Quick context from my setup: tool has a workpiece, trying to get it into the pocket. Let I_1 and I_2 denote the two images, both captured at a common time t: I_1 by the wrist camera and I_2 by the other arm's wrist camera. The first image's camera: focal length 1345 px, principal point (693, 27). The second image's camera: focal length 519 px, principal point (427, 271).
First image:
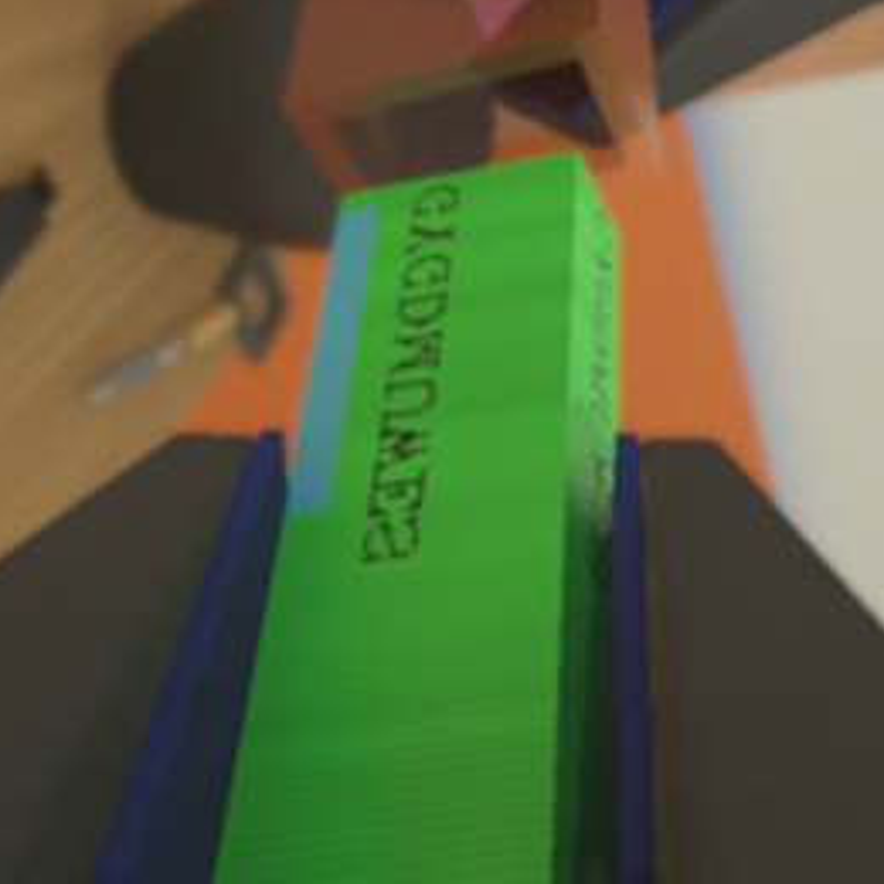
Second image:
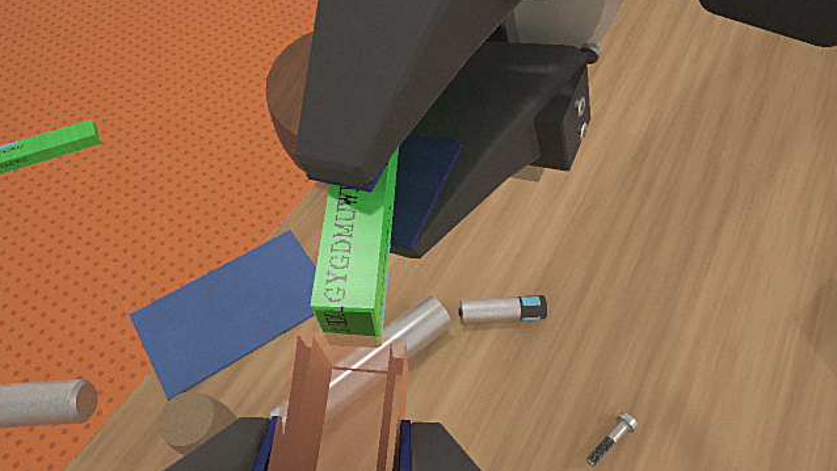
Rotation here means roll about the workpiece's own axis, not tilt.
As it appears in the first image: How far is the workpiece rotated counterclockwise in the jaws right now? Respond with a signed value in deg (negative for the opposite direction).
19
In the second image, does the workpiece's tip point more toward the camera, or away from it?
Toward
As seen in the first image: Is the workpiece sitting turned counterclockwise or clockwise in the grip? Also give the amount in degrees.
19 deg counterclockwise
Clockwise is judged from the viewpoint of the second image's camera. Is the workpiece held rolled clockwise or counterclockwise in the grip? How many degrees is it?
19 deg clockwise
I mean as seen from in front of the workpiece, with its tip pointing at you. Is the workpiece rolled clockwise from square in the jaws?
Yes
